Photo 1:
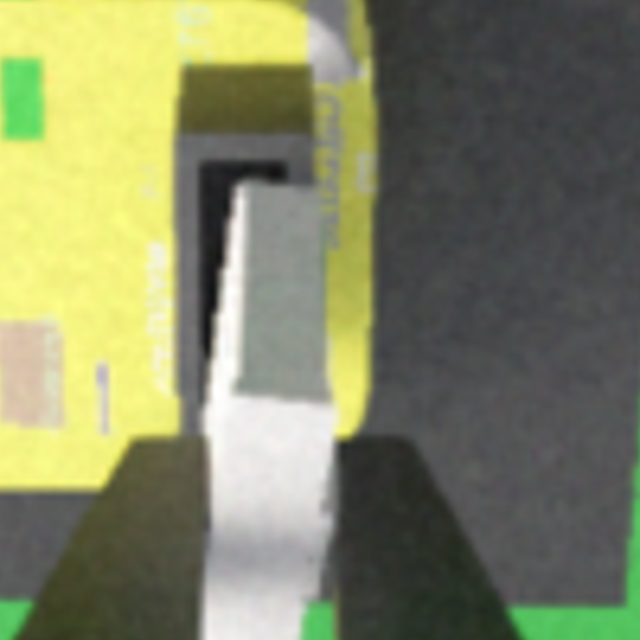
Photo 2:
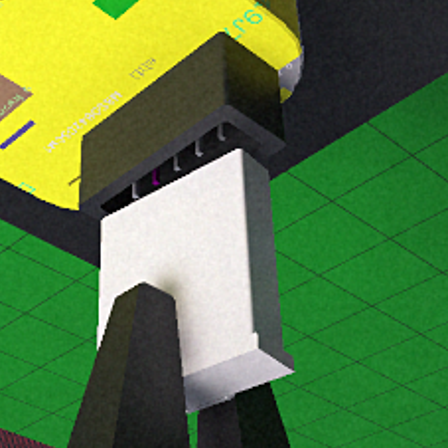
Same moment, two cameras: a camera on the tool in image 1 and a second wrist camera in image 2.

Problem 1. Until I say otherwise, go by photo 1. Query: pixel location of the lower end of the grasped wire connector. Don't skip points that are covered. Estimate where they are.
(264, 311)

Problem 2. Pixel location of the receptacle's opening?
(243, 291)

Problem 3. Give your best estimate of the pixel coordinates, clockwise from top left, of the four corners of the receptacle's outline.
(197, 159), (288, 159), (287, 415), (200, 414)

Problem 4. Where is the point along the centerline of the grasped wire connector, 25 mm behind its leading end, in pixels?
(260, 513)

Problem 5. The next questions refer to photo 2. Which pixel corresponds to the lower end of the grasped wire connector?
(182, 195)

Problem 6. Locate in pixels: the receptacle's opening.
(177, 177)

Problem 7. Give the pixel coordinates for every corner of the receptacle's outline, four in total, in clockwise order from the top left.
(97, 207), (225, 119), (264, 145), (136, 227)

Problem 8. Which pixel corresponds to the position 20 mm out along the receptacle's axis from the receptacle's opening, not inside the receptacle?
(180, 305)

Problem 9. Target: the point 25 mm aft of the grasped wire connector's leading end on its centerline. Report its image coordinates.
(185, 360)

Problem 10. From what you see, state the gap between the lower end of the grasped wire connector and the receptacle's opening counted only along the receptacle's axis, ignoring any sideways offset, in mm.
1.6 mm

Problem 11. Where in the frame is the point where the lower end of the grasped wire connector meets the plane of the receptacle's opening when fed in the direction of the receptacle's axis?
(182, 186)

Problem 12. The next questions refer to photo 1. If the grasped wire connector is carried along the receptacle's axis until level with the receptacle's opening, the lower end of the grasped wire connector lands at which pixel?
(264, 300)

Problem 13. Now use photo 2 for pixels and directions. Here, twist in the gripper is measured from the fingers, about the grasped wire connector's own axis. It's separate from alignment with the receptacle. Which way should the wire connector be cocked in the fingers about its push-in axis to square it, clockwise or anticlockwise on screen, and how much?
anticlockwise, 7°

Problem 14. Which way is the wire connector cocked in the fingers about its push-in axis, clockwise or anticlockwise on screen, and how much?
clockwise, 7°

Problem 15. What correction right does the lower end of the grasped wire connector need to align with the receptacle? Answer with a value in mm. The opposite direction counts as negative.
-0.6

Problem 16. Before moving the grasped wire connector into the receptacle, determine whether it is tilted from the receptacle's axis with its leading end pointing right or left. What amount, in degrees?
0°

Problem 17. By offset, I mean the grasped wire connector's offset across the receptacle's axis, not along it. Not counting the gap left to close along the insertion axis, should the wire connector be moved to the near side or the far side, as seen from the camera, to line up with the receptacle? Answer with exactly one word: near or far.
near

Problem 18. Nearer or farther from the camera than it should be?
farther

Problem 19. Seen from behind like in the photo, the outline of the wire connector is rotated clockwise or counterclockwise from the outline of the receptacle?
clockwise

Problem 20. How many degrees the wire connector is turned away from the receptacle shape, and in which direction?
7° clockwise

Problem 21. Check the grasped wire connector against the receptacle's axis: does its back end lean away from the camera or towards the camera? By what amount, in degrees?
0°

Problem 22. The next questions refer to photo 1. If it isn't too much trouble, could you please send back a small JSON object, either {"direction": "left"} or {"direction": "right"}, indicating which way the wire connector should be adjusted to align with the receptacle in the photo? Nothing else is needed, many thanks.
{"direction": "left"}

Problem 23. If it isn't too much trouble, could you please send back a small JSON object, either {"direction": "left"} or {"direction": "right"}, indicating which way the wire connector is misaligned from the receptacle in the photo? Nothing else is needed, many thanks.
{"direction": "right"}
